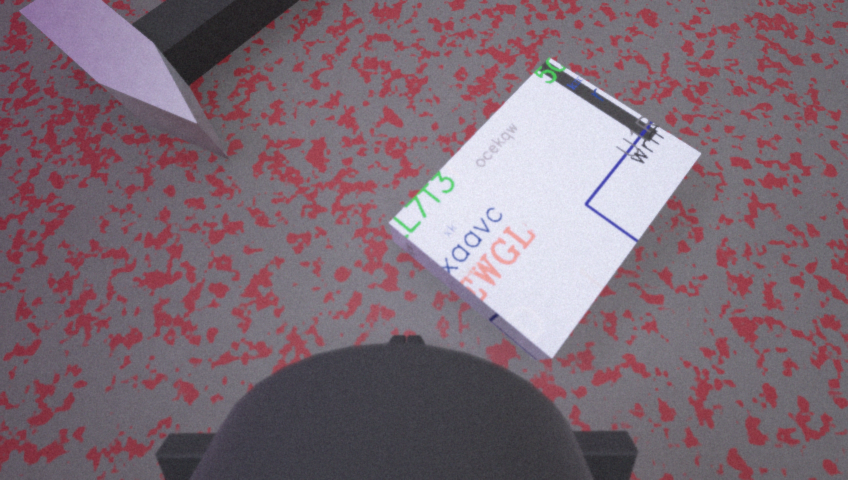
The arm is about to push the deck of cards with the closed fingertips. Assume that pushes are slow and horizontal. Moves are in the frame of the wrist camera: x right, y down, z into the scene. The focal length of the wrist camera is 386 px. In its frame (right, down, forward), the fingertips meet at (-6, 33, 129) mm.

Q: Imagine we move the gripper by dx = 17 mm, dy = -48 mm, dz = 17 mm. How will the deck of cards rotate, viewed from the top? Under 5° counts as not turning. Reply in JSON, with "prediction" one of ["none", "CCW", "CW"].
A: {"prediction": "CW"}

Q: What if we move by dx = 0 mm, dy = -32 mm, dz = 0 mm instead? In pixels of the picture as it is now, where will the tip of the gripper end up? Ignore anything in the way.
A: (406, 245)

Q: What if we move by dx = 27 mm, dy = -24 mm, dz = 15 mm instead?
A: (481, 265)

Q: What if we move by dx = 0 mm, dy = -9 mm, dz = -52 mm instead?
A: (395, 360)

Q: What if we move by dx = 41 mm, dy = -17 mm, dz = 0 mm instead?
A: (527, 289)
